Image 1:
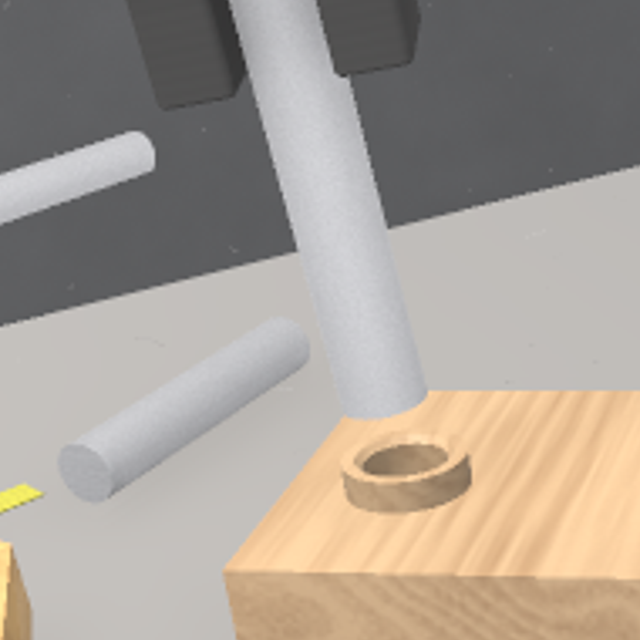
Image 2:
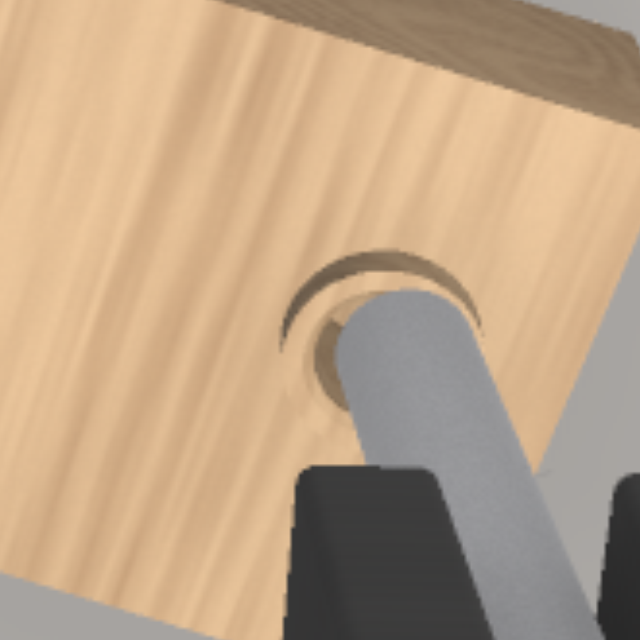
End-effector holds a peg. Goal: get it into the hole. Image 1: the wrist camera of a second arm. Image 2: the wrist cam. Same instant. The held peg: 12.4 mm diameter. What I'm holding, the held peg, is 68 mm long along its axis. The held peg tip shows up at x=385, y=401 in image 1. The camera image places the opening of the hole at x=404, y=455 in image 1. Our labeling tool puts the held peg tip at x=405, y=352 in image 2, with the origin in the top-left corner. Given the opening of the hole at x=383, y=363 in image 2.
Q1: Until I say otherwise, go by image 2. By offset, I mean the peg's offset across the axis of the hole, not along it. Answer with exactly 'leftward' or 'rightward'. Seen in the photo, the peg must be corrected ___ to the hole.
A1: leftward
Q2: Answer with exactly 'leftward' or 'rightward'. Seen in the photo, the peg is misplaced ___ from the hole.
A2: rightward
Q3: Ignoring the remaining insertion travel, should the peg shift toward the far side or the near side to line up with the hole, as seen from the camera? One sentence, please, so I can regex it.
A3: It should shift toward the far side.
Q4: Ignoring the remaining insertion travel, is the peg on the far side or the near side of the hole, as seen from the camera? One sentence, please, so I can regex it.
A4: It is on the near side.
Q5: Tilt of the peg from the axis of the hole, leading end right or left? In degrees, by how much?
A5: left, 6°
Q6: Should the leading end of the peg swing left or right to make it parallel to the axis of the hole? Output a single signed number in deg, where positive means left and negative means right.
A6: -6
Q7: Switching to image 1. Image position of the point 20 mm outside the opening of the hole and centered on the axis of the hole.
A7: x=385, y=328
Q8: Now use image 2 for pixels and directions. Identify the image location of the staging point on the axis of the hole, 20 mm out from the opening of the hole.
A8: x=393, y=458
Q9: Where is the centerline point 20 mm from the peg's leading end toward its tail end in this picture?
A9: x=441, y=453
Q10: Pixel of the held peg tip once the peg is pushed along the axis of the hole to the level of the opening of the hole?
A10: x=398, y=302
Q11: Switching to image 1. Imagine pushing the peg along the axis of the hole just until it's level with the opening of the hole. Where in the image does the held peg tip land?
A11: x=396, y=473
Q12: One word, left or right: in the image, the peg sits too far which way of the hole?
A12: left
